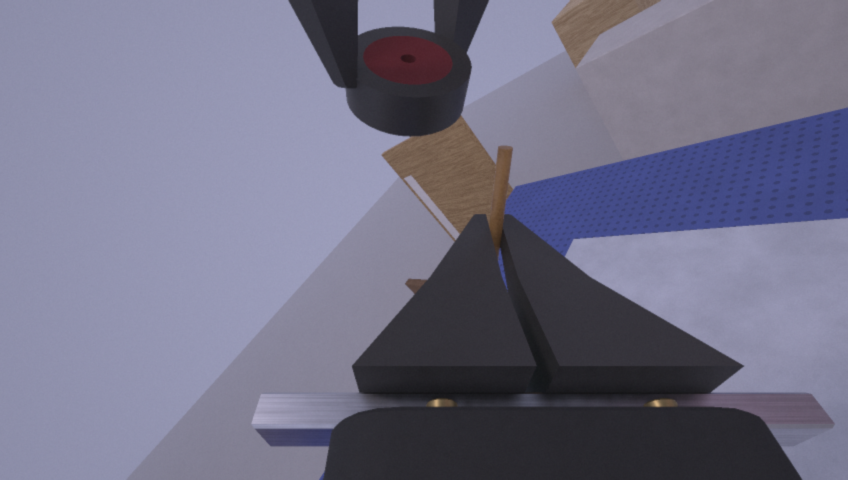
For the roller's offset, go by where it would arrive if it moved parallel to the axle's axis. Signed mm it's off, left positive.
26.8 mm

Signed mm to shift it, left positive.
-26.8 mm

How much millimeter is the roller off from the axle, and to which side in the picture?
26.8 mm to the left

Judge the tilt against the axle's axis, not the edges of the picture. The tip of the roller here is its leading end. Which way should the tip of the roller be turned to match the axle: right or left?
Right

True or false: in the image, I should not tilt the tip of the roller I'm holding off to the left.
True

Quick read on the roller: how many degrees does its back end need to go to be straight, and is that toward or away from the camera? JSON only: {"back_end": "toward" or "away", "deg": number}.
{"back_end": "away", "deg": 26}

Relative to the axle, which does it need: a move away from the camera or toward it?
toward
